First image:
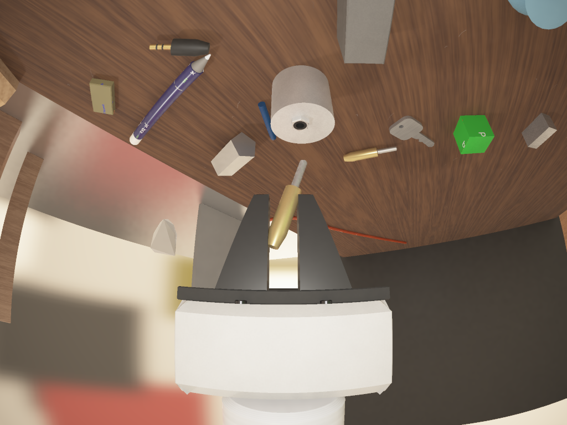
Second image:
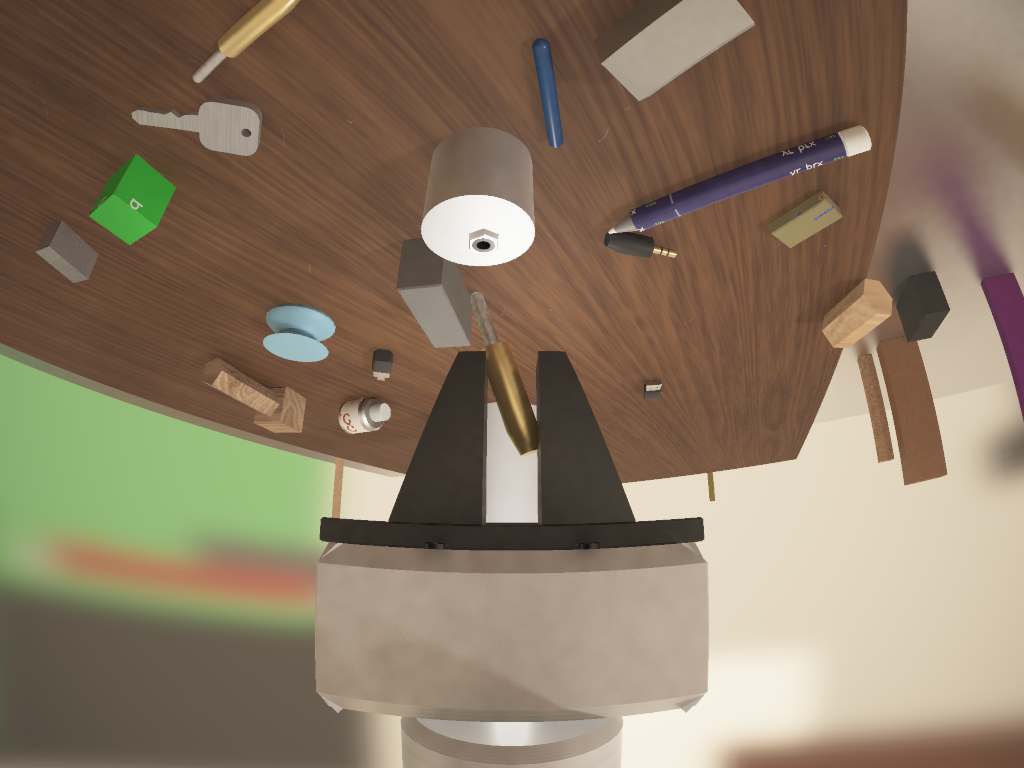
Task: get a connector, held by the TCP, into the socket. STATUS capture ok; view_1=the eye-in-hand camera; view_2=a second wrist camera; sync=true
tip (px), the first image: x=303, y=161
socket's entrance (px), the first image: x=300, y=125
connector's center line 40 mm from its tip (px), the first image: x=278, y=230
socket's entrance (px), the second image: x=483, y=245
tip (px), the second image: x=475, y=294
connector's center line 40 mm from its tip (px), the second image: x=520, y=422
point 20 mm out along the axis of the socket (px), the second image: x=481, y=297
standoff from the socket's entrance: 21.2 mm
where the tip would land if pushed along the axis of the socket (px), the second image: x=478, y=238
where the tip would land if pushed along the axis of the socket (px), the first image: x=302, y=129
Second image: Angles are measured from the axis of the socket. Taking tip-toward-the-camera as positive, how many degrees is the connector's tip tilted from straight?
2 degrees
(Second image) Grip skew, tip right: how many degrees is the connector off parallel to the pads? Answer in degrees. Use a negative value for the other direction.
-19
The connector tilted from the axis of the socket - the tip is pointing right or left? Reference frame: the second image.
left
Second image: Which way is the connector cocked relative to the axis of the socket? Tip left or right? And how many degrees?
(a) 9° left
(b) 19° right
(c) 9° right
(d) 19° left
d
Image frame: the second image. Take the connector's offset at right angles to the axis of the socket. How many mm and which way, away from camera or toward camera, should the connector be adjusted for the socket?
3.8 mm away from the camera.
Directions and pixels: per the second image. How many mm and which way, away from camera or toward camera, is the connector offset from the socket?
3.8 mm toward the camera.
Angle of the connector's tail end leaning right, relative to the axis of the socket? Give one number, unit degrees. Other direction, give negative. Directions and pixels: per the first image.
-18
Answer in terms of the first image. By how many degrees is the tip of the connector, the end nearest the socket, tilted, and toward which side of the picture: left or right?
18° to the right
